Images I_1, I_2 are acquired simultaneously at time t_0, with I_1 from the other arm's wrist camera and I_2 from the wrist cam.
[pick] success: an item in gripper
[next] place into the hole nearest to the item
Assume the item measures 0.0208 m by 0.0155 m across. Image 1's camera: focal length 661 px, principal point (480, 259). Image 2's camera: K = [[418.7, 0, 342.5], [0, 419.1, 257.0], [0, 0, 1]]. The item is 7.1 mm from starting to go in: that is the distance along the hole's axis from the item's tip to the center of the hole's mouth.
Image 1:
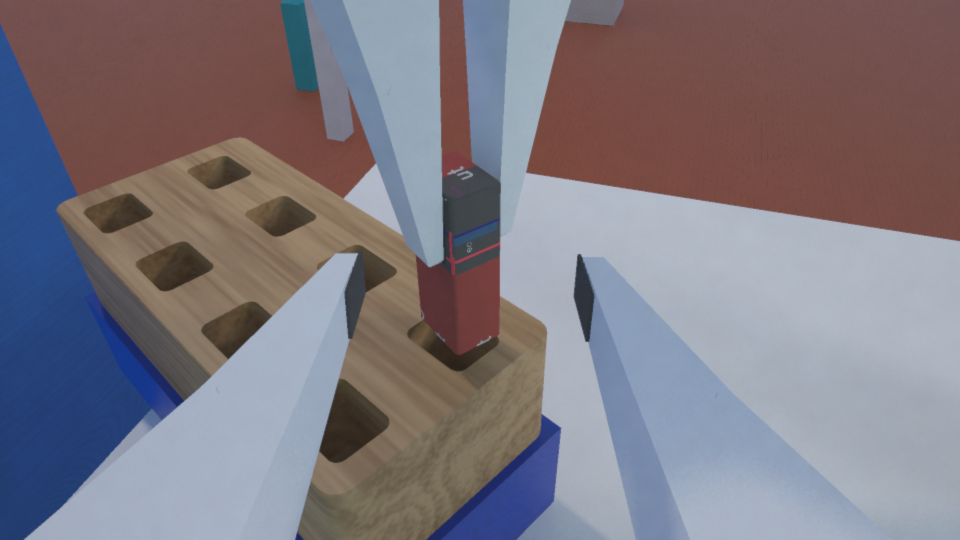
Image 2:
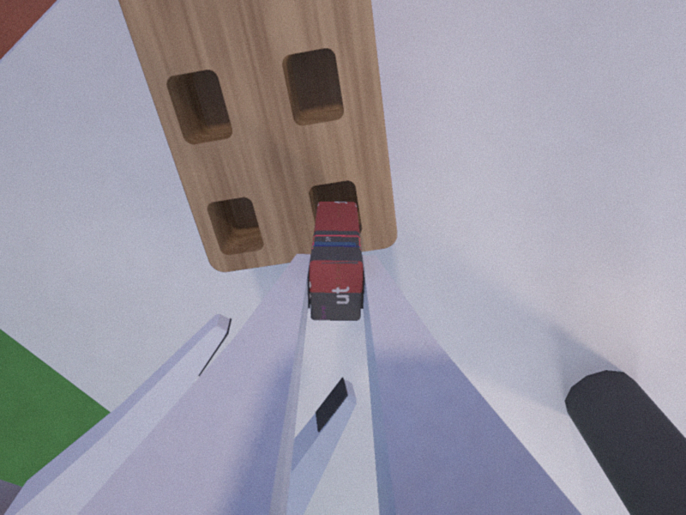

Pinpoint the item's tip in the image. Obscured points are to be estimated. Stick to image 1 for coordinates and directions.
(459, 325)
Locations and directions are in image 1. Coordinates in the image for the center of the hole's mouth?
(452, 336)
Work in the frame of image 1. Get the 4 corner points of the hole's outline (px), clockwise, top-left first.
(402, 333), (448, 303), (504, 340), (458, 375)
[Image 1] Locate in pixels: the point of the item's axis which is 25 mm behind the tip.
(457, 259)
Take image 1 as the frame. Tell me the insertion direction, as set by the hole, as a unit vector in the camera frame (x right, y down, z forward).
[0.01, 0.79, 0.61]
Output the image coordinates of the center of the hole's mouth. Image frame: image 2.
(336, 211)
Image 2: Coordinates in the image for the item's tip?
(336, 225)
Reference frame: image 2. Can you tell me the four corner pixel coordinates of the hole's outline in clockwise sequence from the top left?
(307, 186), (354, 179), (363, 234), (318, 241)
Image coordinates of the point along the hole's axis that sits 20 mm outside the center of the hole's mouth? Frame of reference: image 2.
(335, 230)
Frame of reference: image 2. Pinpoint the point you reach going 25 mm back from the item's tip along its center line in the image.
(336, 252)
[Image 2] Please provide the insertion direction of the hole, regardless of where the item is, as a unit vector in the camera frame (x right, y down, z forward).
[-0.01, -0.45, 0.89]
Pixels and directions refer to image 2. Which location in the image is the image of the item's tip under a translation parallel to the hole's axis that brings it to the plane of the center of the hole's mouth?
(336, 219)
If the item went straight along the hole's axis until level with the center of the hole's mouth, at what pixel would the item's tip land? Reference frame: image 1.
(460, 343)
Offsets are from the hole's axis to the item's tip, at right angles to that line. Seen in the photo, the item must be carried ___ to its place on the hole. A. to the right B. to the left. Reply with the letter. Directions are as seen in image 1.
B
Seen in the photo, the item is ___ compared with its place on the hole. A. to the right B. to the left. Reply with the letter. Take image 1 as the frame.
A
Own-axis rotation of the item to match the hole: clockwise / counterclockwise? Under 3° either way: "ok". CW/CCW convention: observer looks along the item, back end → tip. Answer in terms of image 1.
Counterclockwise
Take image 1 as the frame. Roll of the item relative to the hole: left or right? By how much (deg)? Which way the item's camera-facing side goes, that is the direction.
10° left
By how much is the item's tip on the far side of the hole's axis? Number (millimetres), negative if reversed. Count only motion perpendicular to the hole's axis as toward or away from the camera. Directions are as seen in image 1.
-2.8
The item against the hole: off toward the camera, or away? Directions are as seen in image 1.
toward the camera
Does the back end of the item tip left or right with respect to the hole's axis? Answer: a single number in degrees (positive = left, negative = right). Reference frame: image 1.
0
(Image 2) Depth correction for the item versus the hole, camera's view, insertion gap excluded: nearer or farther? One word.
nearer
